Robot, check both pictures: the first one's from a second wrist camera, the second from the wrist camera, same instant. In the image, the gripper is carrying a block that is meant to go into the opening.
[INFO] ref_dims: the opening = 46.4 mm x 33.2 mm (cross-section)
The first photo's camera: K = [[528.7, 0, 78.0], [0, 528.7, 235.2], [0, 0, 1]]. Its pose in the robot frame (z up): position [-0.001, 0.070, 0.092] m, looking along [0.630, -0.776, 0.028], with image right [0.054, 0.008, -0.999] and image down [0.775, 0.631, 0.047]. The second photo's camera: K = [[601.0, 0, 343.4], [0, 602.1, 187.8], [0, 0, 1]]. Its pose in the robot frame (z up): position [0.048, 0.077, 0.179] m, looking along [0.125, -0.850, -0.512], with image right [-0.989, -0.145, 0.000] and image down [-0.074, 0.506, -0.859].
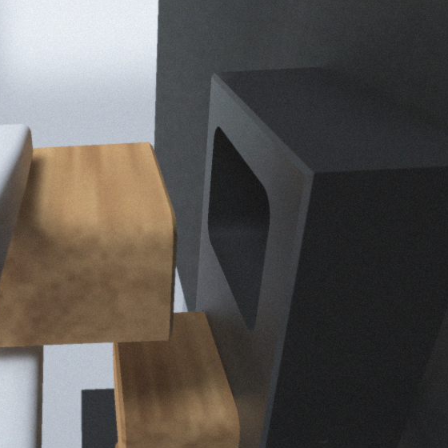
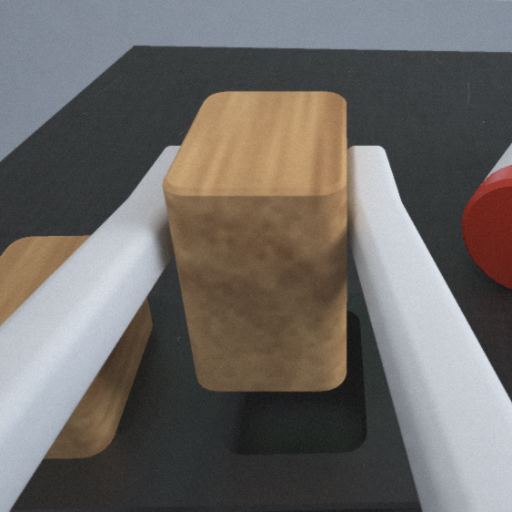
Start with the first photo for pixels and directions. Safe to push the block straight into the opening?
Not yet. Move the block 0.0023 m up in the image and 0.0041 m towards the camera. Then slide it straight in.
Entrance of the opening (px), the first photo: (232, 220)
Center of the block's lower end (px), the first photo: (160, 233)
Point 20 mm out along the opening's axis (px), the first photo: (146, 224)
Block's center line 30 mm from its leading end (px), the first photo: (36, 239)
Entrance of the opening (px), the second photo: (298, 372)
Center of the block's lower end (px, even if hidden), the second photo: (279, 318)
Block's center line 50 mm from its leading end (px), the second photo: (265, 132)
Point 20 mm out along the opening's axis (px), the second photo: (294, 313)
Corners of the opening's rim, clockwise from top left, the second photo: (243, 310), (359, 309), (368, 452), (218, 455)
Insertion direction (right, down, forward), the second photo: [0.00, 0.86, 0.51]
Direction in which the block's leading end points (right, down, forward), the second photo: [0.00, 0.86, 0.51]
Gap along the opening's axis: 0.0162 m
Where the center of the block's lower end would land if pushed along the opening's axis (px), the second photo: (282, 365)
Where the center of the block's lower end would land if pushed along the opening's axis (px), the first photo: (228, 230)

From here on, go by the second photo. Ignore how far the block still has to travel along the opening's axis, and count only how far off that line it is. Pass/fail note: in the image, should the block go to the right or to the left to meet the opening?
To the right

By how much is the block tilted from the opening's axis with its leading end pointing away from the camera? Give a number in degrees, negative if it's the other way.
0

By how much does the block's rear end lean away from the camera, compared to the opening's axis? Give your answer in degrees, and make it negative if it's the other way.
0
